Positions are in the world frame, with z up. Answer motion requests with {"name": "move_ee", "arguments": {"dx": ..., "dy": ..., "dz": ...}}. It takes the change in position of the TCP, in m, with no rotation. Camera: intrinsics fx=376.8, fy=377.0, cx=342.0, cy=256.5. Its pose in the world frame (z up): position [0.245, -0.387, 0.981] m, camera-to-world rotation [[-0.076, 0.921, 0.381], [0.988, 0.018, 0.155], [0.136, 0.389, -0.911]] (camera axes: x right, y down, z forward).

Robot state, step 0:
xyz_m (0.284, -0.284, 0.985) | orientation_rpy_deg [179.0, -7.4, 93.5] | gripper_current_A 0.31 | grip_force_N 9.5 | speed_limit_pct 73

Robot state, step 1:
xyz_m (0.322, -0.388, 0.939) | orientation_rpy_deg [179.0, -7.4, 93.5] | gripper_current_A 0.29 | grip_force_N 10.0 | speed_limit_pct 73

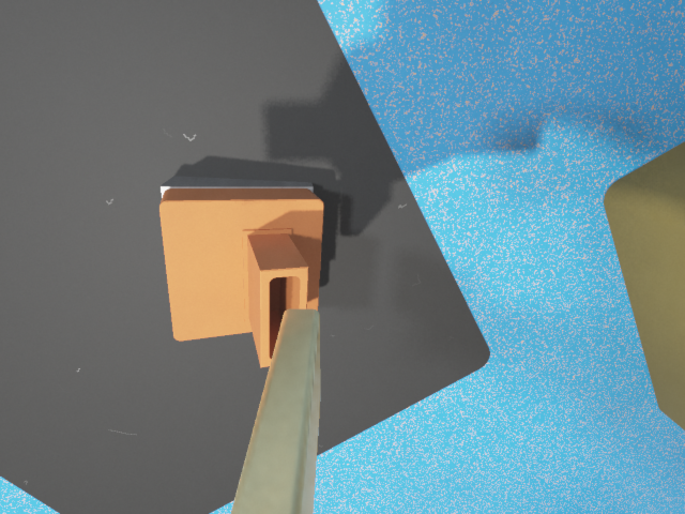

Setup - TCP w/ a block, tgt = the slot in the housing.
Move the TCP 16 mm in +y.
{"name": "move_ee", "arguments": {"dx": 0.000, "dy": 0.016, "dz": 0.000}}

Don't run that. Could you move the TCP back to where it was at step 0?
{"name": "move_ee", "arguments": {"dx": -0.038, "dy": 0.104, "dz": 0.046}}
